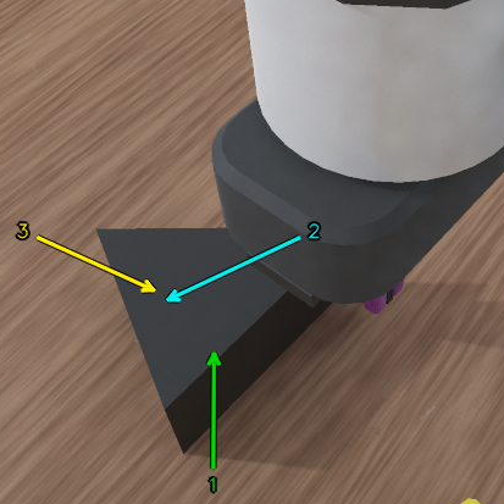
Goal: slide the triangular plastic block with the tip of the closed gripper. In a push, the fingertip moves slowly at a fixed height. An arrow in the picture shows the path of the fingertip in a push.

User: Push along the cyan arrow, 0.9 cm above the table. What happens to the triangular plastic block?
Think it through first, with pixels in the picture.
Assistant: The push goes from (299, 238) to (168, 299).
In the picture, it goes mostly left.
The center of mass is at (213, 309). Projected to the push's height, it's at (216, 320).
The push's line passes above the center of mass.
Pushing left, above the center of mass, turns it counterclockwise.
Answer: It slides, and turns counterclockwise by about 15° (seen from above).
